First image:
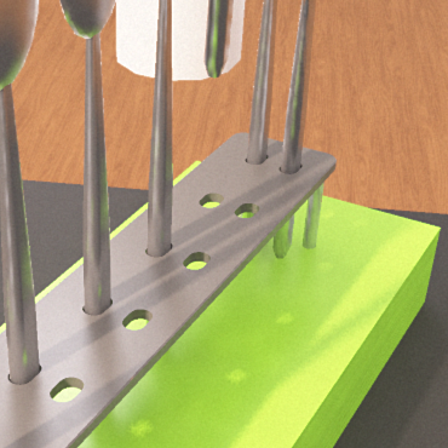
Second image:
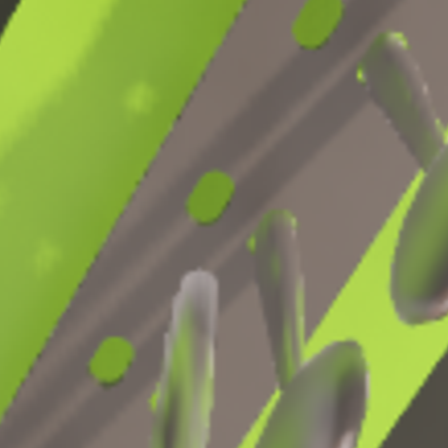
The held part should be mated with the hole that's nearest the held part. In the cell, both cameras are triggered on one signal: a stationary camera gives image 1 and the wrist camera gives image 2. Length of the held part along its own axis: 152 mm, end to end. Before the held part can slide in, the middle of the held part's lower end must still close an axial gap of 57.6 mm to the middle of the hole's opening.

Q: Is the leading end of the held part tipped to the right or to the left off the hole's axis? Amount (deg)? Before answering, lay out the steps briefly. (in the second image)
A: Leading end at [195, 292]
50 mm back along its center line: [181, 416]
If it were straight, that would be at [193, 424]
The difference has a component of 11.5 px to the left
At about 8.94 px/mm, that's 11.5 / 8.94 = 1.3 mm
Its rear end leans asin(1.3 / 50) = 1° that way, so its leading end points to the right
Answer: 1° right
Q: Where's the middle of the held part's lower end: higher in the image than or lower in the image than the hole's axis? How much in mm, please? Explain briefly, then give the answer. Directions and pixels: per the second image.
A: Leading end at [195, 292], hole at [210, 198]
Gap along the axis ≈ 57.6 mm
Pushed straight in, it lands at [197, 191]
Its miss has a component of 7.0 px toward the top of the picture
Scale that way ≈ 5.86 px/mm
Offset = 7.0 / 5.86 = 1.2 mm
Answer: 1.2 mm higher
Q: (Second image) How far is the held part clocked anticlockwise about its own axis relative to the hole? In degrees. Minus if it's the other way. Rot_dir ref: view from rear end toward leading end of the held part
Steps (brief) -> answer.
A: Across its leading end, its midline runs from [184, 288] to [206, 296]
Matched to the hole, that would run from [185, 287] to [205, 298]
So it's rolled about 10° anticlockwise
Answer: +10
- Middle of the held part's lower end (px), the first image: [214, 73]
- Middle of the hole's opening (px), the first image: [196, 260]
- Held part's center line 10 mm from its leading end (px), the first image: [218, 36]
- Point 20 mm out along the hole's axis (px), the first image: [199, 200]
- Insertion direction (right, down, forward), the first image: [-0.01, 0.80, 0.59]
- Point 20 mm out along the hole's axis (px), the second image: [210, 229]
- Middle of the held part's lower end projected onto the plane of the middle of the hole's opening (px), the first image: [204, 262]
